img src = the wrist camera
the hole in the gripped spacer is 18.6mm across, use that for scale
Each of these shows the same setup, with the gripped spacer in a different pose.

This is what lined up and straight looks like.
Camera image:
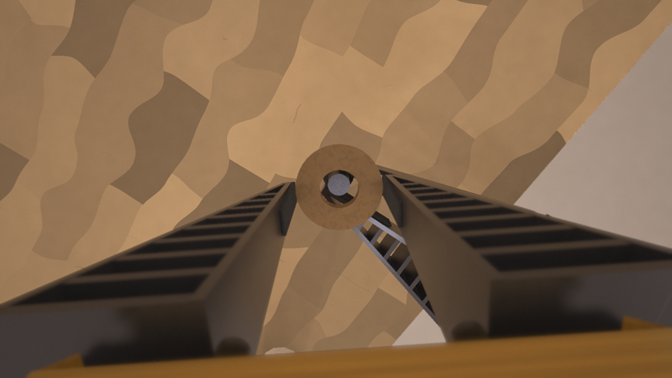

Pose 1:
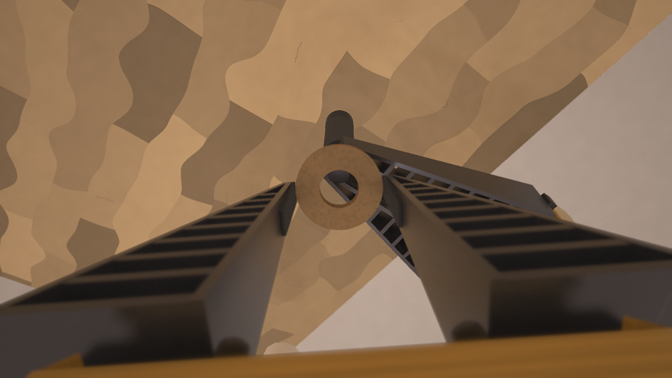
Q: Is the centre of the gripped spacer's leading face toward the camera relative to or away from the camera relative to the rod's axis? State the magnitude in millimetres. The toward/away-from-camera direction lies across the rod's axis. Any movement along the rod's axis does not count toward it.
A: away, 2.2 mm
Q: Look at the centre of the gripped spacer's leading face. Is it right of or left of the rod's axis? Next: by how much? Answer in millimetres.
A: right, 0.5 mm
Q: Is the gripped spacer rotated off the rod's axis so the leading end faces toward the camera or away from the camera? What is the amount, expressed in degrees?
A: away, 19°
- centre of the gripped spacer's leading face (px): [339, 186]

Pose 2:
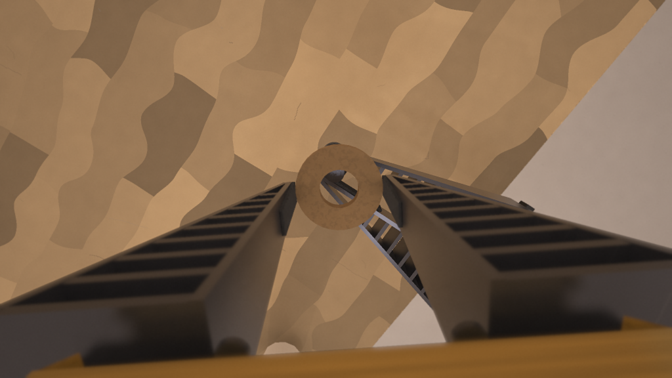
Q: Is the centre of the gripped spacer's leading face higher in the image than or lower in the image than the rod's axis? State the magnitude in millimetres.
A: lower, 0.4 mm
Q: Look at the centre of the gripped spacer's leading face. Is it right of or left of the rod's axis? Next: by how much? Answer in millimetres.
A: right, 1.9 mm
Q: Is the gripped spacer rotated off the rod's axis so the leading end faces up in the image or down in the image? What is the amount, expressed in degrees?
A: 0°
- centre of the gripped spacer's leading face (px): [339, 186]

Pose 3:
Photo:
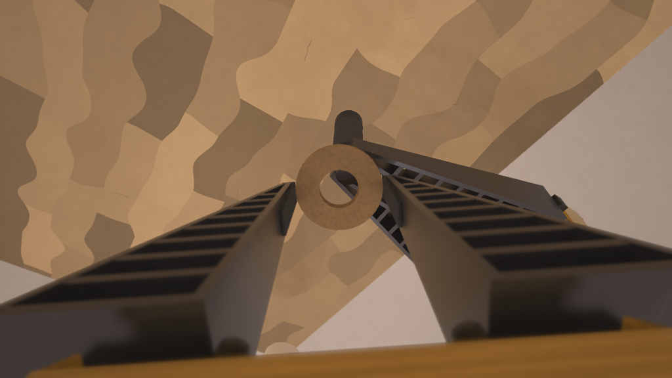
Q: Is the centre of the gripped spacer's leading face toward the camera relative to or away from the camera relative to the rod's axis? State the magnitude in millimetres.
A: away, 0.5 mm
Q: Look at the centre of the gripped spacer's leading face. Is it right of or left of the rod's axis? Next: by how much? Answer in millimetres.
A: left, 3.6 mm
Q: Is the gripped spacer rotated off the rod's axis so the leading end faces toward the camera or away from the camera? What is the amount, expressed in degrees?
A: away, 20°
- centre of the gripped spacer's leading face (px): [339, 186]
